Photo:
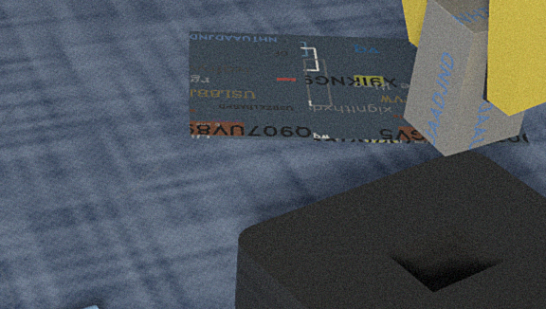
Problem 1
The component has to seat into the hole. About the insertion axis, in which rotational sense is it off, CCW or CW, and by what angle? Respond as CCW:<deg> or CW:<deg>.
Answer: CW:4
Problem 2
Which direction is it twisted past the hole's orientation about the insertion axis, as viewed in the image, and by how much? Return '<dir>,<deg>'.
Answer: clockwise,4
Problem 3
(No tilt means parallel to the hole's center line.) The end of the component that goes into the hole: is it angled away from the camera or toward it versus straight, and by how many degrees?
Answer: Away from the camera, 3°
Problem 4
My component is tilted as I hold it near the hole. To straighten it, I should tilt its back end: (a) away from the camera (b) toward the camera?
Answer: a
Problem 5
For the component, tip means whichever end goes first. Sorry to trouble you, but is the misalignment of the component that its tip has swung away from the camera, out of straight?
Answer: Yes
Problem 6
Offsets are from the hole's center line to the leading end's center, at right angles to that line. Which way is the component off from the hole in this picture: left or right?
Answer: left
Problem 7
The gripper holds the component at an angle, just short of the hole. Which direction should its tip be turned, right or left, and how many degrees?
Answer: Right, 4 degrees
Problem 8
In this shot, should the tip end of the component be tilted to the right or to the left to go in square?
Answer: It should be tilted to the right.
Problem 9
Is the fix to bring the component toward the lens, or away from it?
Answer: Toward the lens, 4 mm.
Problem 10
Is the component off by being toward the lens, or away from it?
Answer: Away from the lens, 4 mm.
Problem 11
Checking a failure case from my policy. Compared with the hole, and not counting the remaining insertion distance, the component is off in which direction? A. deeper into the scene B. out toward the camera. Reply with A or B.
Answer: A
